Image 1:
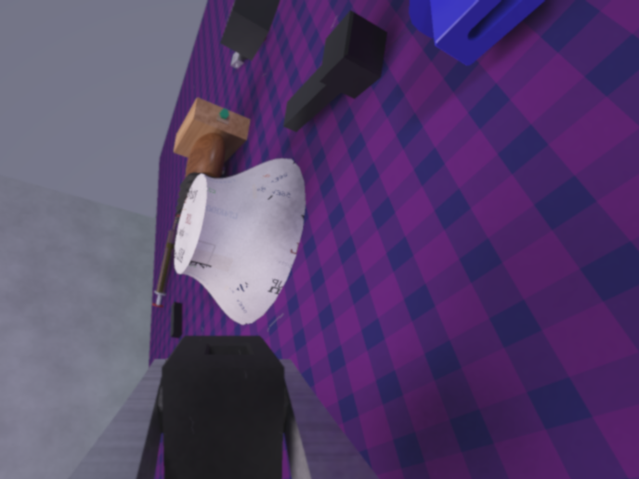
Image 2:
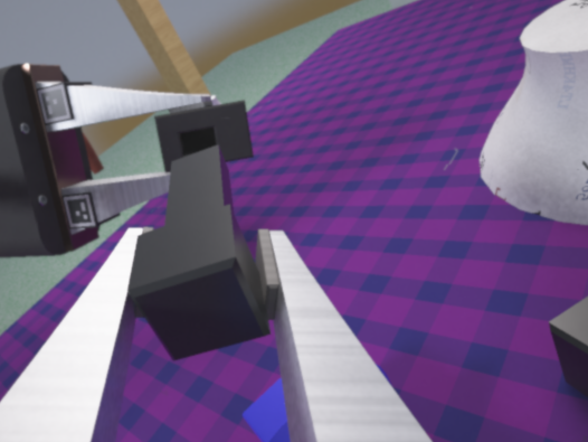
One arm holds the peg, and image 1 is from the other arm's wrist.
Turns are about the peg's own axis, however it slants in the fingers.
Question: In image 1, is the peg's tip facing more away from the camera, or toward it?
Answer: toward
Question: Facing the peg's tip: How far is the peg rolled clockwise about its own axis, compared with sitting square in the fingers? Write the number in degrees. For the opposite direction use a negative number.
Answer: 22
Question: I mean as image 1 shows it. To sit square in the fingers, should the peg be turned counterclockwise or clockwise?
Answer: counterclockwise
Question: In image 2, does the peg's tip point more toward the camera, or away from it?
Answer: away
